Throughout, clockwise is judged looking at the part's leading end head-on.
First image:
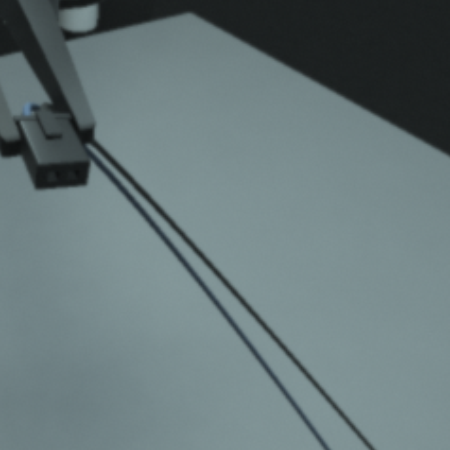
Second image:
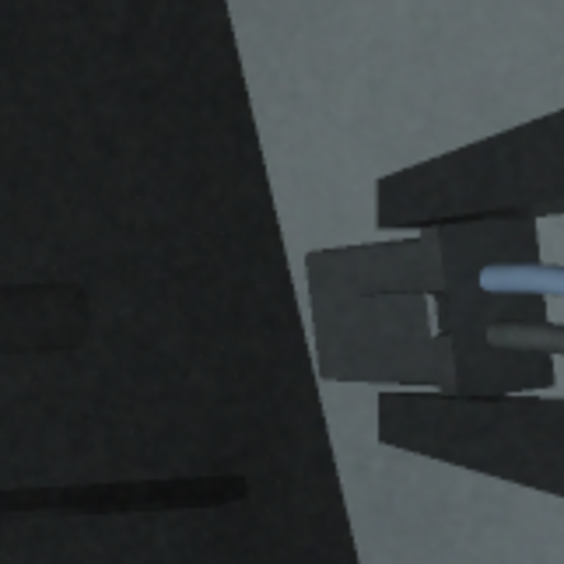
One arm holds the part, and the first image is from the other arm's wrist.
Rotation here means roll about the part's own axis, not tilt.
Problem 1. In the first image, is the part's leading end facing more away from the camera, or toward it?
Toward

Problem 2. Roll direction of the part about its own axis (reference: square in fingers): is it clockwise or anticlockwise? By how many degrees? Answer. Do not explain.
Clockwise, 7°
